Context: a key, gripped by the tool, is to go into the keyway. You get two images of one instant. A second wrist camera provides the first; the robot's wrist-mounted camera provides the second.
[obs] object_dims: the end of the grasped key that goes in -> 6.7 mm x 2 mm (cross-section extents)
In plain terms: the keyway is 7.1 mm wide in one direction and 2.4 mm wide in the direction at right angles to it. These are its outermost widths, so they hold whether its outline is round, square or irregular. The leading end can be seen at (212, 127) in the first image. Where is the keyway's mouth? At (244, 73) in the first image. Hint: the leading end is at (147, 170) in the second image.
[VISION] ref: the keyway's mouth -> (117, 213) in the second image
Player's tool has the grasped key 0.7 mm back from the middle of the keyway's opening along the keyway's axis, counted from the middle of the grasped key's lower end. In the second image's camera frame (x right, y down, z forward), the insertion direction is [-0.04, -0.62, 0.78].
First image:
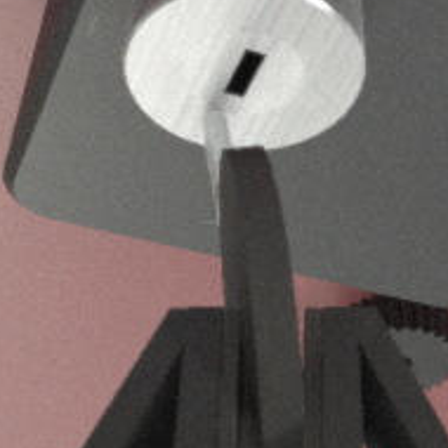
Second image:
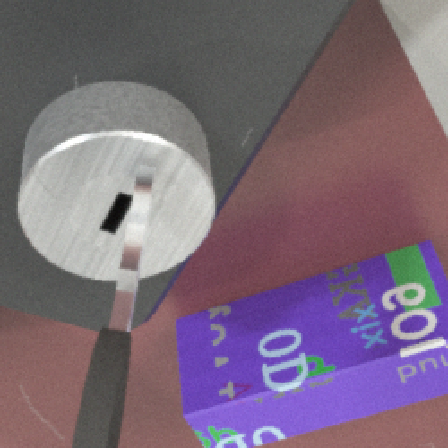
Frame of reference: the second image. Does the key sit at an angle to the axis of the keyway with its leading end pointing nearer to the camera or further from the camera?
nearer
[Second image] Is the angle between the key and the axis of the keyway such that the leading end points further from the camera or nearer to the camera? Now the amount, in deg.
22° nearer
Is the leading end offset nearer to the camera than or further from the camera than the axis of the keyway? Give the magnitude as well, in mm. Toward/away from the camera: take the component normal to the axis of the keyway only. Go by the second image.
7 mm nearer
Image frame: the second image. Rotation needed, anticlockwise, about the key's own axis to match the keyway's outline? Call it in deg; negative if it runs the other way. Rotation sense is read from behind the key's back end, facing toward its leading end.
-21
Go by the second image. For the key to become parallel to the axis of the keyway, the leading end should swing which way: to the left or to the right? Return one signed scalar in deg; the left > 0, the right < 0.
11
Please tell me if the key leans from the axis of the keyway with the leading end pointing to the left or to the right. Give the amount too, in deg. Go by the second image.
11° right
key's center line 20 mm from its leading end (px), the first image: (233, 221)
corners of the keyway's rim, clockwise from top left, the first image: (245, 48), (266, 54), (243, 97), (222, 92)
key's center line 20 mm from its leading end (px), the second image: (120, 322)
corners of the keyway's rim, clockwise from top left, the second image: (119, 191), (136, 196), (115, 234), (98, 229)
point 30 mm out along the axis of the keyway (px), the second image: (120, 404)
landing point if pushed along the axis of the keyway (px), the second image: (147, 166)
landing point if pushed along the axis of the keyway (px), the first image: (213, 122)
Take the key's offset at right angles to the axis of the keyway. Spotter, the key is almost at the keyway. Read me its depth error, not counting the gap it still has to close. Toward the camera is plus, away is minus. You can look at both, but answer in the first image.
-8 mm
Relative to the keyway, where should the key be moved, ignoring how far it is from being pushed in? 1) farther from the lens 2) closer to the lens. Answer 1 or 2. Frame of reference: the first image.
2
